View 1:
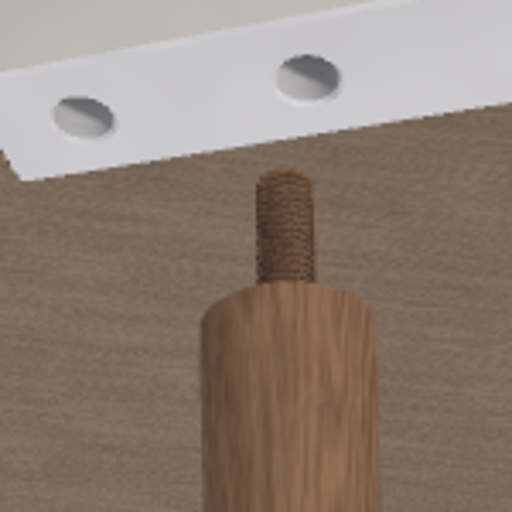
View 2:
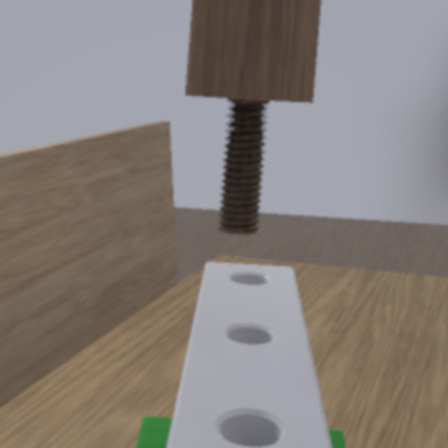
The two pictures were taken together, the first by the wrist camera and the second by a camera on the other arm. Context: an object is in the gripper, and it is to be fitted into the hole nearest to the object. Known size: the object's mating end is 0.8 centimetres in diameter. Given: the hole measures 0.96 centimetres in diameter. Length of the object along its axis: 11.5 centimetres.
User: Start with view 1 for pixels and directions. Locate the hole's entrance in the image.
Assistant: (306, 82)
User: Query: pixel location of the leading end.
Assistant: (284, 185)
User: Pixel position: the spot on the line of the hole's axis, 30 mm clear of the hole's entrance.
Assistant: (302, 246)
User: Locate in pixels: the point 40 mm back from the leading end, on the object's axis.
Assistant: (290, 442)
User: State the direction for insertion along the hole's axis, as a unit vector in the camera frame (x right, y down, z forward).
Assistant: [0.05, -0.88, 0.48]
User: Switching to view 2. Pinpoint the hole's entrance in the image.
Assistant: (250, 333)
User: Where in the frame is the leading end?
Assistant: (238, 231)
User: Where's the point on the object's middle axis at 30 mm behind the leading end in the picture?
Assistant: (251, 62)
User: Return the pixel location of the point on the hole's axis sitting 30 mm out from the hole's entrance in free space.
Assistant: (261, 188)
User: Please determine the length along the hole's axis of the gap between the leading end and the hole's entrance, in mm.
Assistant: 22.0 mm
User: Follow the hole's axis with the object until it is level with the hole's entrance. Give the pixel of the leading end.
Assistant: (231, 335)
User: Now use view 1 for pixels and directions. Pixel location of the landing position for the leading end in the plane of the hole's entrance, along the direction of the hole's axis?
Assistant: (288, 66)
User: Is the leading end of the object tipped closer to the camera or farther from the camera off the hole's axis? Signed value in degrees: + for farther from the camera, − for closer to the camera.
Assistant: 0
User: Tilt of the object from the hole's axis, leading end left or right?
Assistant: left
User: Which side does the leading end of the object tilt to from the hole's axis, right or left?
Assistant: left
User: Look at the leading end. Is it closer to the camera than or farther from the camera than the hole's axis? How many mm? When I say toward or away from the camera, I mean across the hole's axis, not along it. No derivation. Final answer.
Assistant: closer, 3.3 mm
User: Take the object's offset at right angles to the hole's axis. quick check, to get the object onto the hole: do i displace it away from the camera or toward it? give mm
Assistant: away from the camera, 3.3 mm
